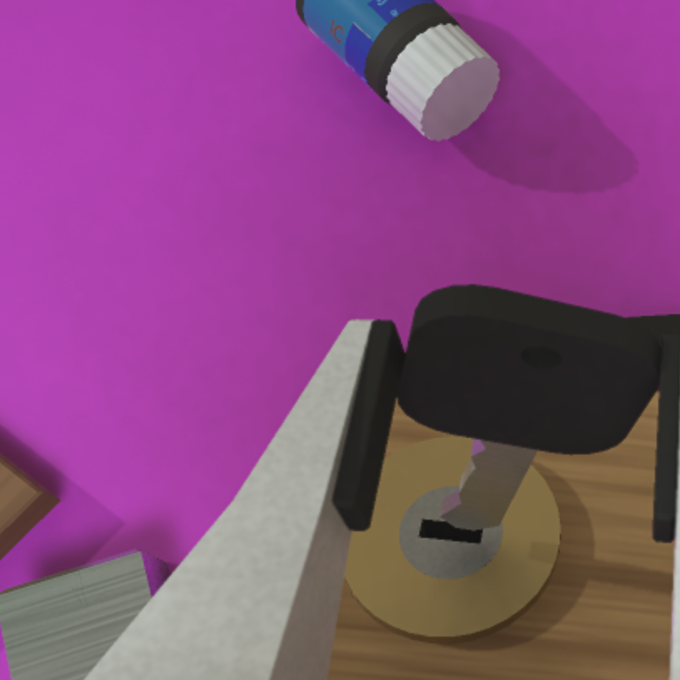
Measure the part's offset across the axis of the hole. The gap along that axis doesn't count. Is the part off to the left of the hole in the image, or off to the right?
It's off to the right.
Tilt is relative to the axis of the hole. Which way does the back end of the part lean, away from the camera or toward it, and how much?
Toward the camera, 4 degrees.
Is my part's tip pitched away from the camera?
Yes.
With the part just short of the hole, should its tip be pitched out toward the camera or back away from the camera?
Out toward the camera
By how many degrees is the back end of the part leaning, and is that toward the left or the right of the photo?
12°, toward the right.
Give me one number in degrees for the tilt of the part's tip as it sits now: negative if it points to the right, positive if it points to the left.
+12°
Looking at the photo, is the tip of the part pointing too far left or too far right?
It's pointing too far left.
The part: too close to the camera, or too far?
Too close
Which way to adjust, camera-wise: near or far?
Far.
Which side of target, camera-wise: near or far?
Near.
